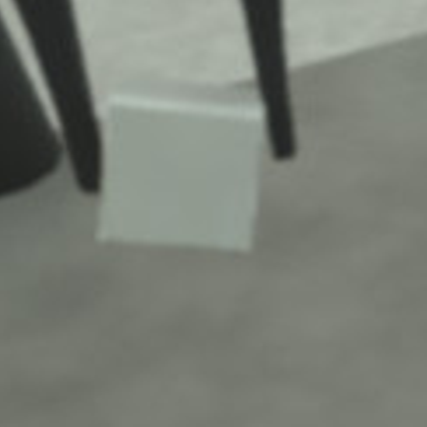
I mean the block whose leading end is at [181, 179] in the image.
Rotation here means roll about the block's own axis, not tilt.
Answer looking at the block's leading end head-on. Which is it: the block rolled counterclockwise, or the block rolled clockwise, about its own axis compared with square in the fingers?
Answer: Clockwise
